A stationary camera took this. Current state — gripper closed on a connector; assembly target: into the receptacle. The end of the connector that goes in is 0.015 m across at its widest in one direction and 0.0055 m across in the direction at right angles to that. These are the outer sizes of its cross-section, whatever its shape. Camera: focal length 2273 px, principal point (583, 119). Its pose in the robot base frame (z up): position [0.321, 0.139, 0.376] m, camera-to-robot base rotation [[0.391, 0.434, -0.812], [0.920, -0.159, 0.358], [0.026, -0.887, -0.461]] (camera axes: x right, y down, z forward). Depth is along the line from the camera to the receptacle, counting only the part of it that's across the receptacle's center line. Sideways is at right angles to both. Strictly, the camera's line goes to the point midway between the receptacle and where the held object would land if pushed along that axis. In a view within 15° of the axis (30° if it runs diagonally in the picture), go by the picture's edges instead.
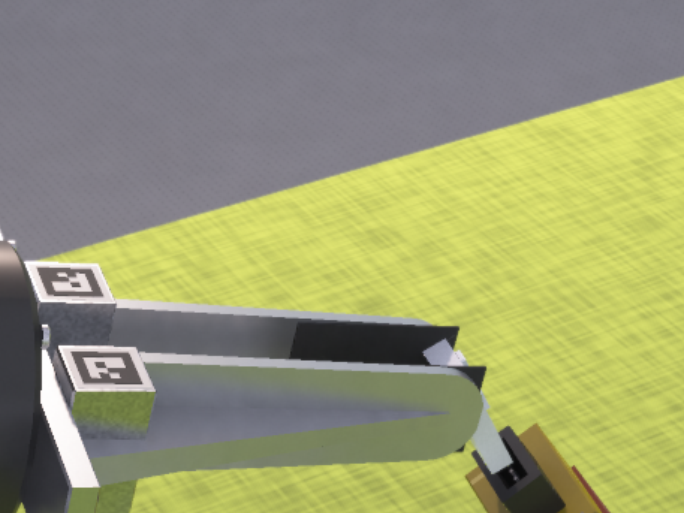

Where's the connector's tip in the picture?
(491, 451)
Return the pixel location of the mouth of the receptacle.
(505, 463)
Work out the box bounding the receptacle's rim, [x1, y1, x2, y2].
[483, 437, 528, 489]
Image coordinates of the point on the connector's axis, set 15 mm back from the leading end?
(468, 406)
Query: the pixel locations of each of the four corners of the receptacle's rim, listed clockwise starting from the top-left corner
(483, 452), (503, 437), (528, 474), (507, 489)
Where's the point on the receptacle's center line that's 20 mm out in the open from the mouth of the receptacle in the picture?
(464, 410)
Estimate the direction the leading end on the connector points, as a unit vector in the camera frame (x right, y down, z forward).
[0.34, 0.77, 0.54]
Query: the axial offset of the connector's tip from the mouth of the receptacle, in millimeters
3 mm
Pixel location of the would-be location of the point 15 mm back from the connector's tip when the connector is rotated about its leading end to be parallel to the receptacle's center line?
(460, 412)
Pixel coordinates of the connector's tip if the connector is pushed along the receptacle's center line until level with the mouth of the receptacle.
(497, 458)
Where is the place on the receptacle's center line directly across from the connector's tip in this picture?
(500, 456)
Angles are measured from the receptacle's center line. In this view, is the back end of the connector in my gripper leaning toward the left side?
No
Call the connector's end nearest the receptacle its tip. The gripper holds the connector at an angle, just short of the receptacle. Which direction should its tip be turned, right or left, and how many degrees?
Right, 9 degrees
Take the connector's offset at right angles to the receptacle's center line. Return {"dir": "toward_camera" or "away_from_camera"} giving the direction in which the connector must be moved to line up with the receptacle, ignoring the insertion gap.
{"dir": "toward_camera"}
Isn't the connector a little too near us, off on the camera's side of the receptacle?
No
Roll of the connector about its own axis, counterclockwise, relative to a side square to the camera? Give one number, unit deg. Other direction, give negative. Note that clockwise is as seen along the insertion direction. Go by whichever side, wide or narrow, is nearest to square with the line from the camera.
4
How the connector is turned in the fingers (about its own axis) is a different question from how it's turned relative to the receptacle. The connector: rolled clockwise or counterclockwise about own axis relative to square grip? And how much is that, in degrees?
0°
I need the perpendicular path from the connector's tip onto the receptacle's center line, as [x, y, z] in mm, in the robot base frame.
[3.1, 0.9, 0.5]
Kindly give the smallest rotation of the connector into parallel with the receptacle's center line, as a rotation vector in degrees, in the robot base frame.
[8, 1, 1]
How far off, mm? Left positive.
1 mm
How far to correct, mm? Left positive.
-1 mm
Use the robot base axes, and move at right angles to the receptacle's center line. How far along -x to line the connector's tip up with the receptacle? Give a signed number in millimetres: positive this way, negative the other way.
-3
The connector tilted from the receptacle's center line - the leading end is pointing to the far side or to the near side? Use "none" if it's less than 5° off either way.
none
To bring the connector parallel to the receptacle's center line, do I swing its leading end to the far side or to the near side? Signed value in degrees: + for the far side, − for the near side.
1
